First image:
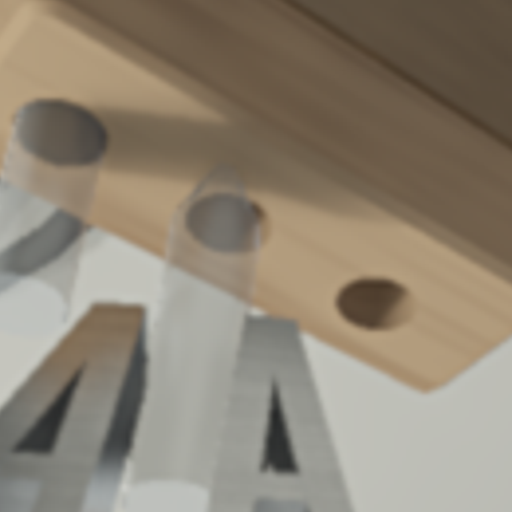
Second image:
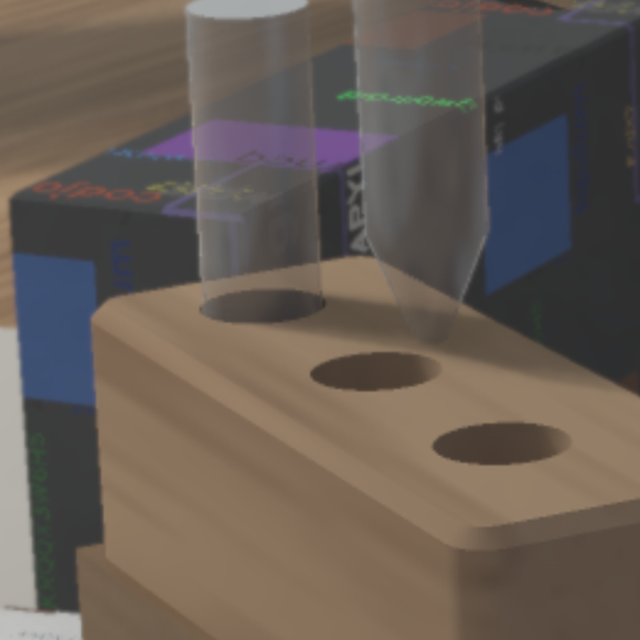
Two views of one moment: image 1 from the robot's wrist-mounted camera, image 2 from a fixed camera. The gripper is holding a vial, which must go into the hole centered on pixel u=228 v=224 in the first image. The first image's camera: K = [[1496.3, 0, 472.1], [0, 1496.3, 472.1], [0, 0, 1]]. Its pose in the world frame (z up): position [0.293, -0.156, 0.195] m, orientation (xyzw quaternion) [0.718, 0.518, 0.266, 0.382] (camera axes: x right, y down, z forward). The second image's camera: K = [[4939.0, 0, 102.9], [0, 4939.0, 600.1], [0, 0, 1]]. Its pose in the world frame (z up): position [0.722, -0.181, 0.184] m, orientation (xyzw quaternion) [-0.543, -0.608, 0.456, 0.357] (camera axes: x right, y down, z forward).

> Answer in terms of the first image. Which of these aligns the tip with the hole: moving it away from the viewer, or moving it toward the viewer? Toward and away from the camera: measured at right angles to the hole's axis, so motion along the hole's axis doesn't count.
Away

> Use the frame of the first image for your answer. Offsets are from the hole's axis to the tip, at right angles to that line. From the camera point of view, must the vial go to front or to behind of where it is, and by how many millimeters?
To behind, 7.8 mm

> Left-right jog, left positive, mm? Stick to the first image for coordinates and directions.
-1.2 mm

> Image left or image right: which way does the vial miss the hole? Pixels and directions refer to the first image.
Image left

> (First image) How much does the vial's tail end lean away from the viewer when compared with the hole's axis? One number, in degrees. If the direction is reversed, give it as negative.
0
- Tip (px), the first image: (224, 171)
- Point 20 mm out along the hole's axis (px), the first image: (207, 372)
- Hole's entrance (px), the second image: (376, 371)
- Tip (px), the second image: (431, 338)
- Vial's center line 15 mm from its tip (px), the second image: (422, 133)
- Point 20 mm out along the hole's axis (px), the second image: (363, 91)
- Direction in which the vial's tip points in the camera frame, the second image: [0.06, 0.94, 0.33]
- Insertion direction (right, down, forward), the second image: [0.06, 0.94, 0.33]
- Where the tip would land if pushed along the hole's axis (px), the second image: (431, 341)
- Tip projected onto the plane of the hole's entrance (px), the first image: (224, 170)
